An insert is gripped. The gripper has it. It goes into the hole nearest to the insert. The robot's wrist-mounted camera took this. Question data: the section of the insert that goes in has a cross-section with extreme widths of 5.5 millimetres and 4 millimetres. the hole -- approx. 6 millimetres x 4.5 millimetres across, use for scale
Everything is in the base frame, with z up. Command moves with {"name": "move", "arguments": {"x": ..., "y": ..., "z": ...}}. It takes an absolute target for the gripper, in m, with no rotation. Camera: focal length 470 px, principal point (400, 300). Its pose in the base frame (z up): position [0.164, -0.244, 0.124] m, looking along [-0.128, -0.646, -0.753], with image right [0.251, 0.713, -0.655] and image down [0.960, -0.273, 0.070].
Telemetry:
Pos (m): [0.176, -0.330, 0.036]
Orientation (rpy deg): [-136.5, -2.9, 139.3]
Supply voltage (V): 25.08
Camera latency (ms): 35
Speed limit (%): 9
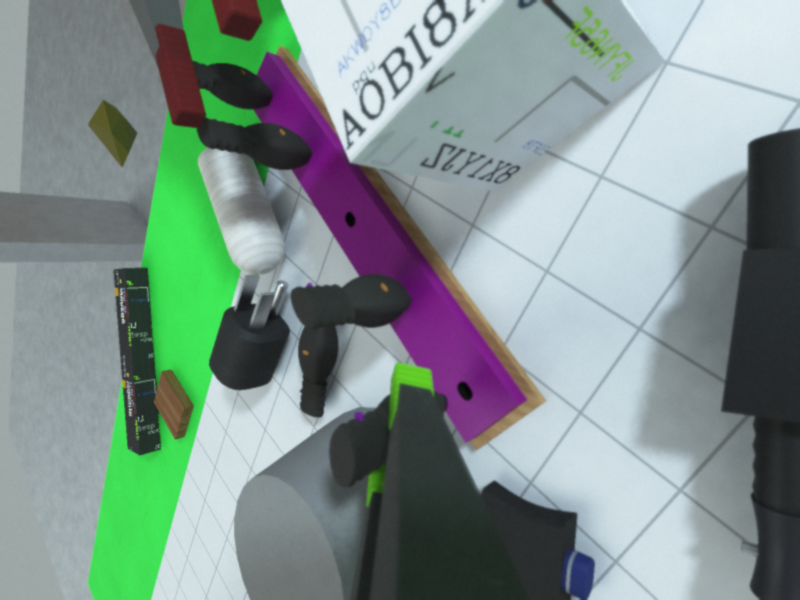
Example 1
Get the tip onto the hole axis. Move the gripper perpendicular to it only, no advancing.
{"name": "move", "arguments": {"x": 0.175, "y": -0.328, "z": 0.036}}
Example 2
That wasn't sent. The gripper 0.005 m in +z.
{"name": "move", "arguments": {"x": 0.176, "y": -0.330, "z": 0.041}}
